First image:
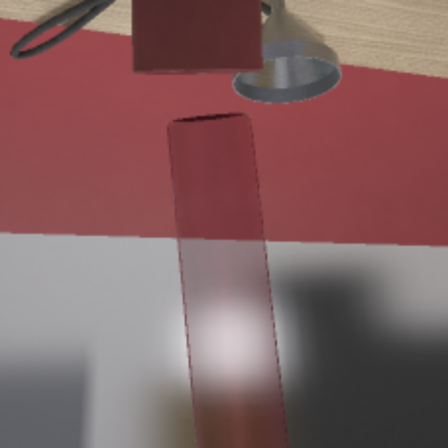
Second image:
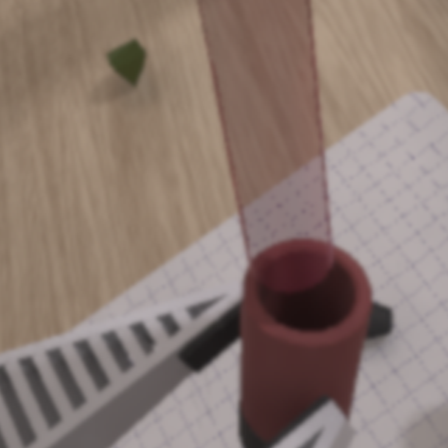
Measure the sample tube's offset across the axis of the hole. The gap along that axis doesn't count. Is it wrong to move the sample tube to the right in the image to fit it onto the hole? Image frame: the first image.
Yes
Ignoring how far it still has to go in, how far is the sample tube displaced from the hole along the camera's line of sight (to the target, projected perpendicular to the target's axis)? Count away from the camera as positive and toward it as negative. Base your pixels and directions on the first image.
-3 mm
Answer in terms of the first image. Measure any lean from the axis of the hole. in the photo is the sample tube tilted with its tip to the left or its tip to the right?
left
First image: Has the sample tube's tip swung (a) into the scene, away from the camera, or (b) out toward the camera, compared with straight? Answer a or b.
a
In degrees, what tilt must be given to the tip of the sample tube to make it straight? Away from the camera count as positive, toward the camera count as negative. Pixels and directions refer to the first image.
-7°
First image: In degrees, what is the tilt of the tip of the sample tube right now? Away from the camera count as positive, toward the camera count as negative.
+7°
